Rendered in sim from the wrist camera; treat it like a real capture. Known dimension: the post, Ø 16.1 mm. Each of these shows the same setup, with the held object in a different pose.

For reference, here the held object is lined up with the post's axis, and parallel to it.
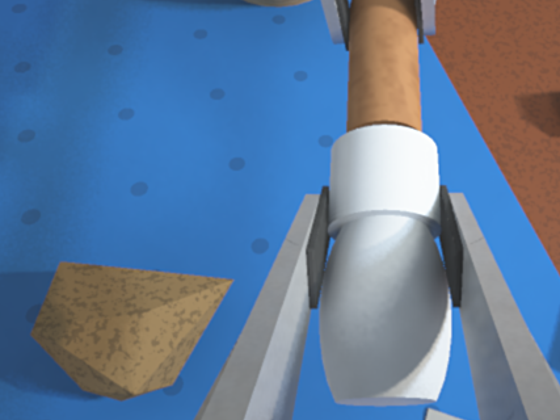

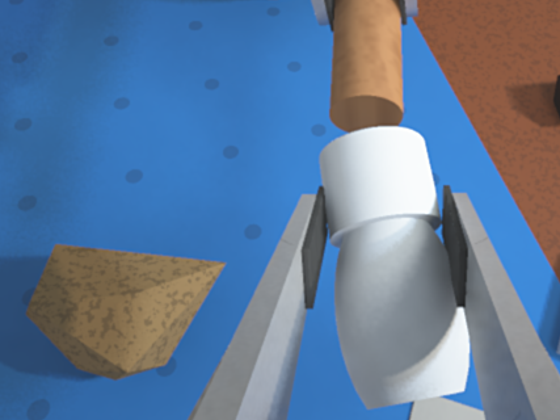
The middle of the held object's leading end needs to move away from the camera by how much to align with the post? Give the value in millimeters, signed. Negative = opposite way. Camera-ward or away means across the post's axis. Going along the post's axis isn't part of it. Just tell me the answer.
2
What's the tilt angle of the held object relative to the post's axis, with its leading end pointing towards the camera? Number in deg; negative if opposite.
4
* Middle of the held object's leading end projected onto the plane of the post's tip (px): (372, 112)

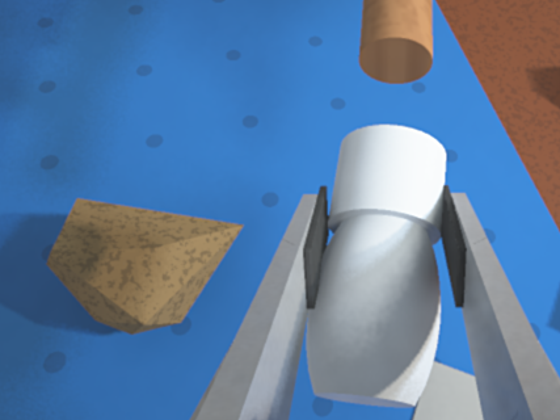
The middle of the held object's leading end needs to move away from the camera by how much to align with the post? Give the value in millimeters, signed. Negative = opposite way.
-5
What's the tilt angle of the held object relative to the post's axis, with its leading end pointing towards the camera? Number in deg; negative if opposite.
0
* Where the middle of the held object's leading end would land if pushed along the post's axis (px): (395, 77)

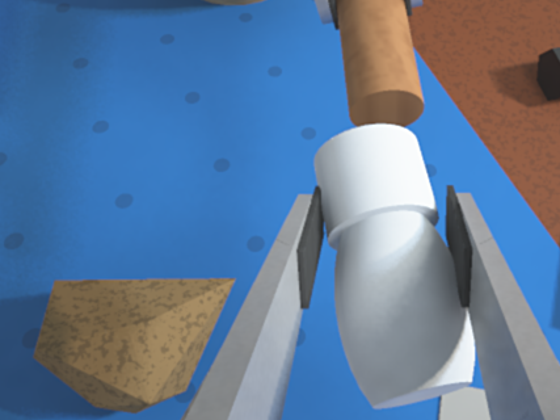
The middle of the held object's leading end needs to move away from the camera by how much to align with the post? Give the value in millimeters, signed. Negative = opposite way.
-2
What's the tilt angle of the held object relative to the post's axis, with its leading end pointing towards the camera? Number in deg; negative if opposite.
-1
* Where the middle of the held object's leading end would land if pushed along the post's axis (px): (361, 121)

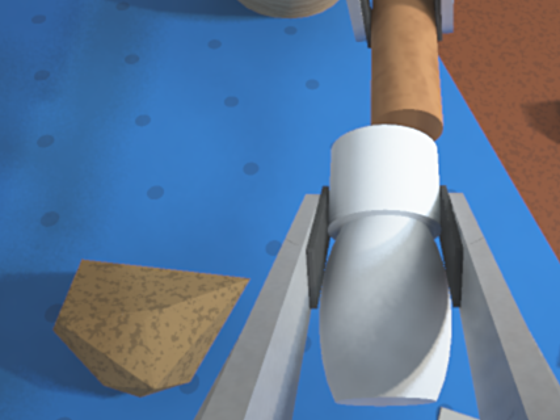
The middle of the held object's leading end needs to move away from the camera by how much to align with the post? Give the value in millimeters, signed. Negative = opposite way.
3
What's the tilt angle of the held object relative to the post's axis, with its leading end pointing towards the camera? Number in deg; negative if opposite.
2
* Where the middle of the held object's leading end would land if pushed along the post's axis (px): (383, 121)

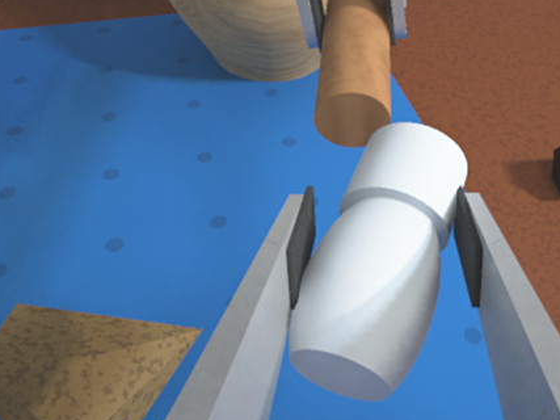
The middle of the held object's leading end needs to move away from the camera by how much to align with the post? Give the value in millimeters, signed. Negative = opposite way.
-7
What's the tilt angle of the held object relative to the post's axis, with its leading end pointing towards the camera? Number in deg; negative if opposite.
-1
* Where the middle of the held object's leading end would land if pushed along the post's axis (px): (415, 144)

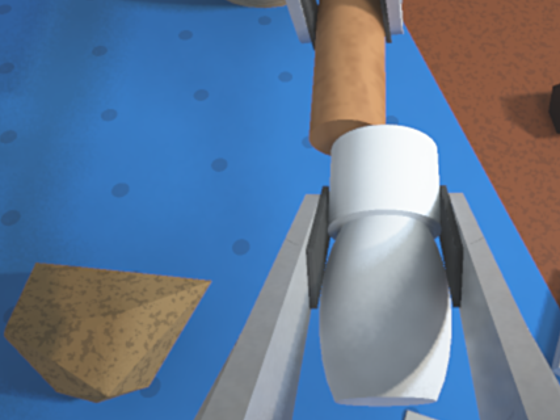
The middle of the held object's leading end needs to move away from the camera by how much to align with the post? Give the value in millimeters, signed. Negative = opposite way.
0
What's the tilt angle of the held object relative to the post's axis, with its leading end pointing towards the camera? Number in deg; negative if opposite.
0
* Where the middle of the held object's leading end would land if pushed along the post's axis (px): (384, 141)

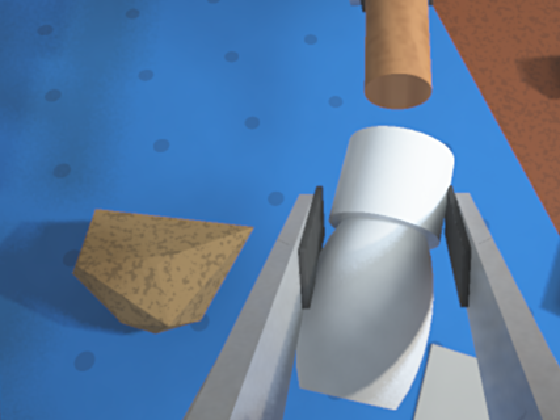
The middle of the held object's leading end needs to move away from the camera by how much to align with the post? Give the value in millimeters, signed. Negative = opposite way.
9
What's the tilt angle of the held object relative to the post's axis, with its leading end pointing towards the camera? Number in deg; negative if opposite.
1
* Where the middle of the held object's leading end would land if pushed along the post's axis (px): (400, 71)
